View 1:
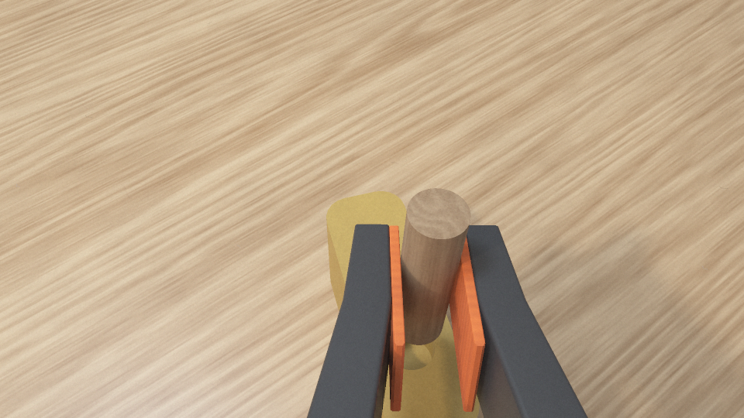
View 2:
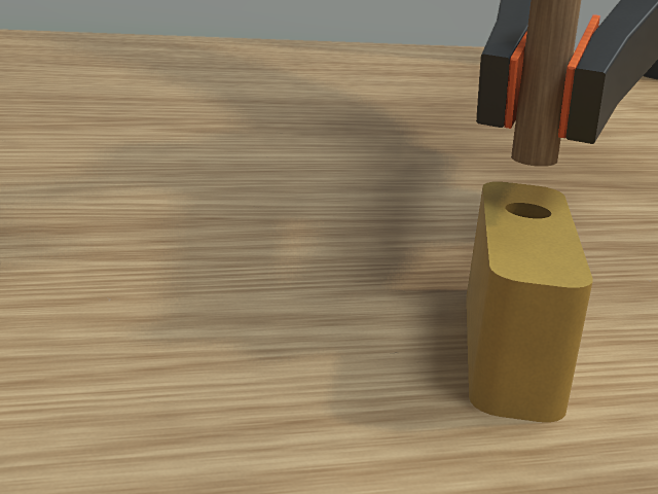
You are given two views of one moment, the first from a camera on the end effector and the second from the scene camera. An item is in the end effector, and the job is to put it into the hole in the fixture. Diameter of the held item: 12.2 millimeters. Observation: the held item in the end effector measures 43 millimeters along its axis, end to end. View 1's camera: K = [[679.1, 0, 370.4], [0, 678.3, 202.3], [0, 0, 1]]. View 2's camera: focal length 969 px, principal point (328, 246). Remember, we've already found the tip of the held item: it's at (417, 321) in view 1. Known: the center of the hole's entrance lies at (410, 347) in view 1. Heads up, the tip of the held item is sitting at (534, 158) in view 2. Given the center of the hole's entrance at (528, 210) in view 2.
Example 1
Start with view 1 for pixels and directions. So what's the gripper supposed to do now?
Swing the item's back end 2° nearer to the camera, pivoting on its leading end. Move the item 0.7 mm to the left. Then slide it straight in.
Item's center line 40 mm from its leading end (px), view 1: (436, 222)
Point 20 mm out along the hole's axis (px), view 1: (416, 311)
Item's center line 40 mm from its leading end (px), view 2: (555, 6)
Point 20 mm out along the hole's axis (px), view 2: (540, 139)
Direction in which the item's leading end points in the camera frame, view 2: [-0.05, 0.92, 0.40]
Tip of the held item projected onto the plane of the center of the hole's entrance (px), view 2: (525, 209)
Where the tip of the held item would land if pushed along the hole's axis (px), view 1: (413, 347)

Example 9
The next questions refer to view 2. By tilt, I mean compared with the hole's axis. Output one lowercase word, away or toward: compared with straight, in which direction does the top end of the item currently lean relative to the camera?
toward

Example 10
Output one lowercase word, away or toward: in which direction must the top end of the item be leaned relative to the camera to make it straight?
away
